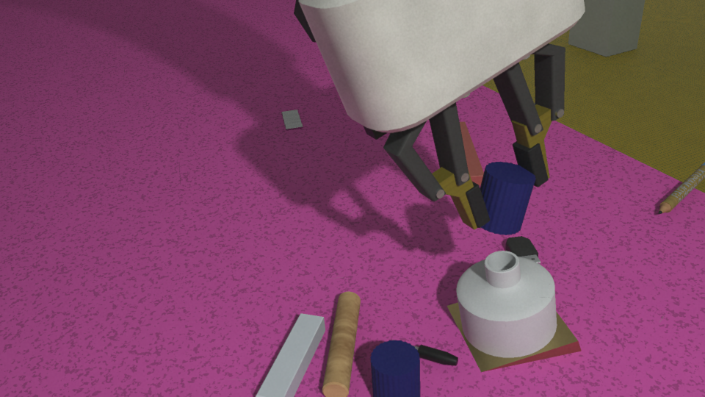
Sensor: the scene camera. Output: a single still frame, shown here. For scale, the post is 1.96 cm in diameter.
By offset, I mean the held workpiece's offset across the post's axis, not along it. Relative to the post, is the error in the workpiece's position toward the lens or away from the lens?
Toward the lens
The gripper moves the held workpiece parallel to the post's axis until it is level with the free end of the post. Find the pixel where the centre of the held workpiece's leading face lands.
x=501, y=266
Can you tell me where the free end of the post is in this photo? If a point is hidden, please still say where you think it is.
x=501, y=261
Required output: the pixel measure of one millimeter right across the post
1.8
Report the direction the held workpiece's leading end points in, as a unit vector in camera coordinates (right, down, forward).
[-0.13, 0.87, 0.47]
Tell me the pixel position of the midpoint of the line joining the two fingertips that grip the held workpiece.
x=506, y=199
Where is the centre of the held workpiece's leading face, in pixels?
x=496, y=222
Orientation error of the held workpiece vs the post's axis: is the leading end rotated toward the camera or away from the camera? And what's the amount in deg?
toward, 7°
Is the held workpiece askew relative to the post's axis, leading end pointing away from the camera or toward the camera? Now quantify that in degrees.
toward, 7°
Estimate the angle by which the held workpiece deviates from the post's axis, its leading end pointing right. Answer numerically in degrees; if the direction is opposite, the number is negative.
-19
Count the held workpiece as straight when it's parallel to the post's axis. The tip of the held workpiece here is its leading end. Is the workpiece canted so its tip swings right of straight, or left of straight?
Left
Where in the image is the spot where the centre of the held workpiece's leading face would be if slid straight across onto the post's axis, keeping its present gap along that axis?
x=496, y=217
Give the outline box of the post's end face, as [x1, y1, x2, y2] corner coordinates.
[484, 250, 519, 272]
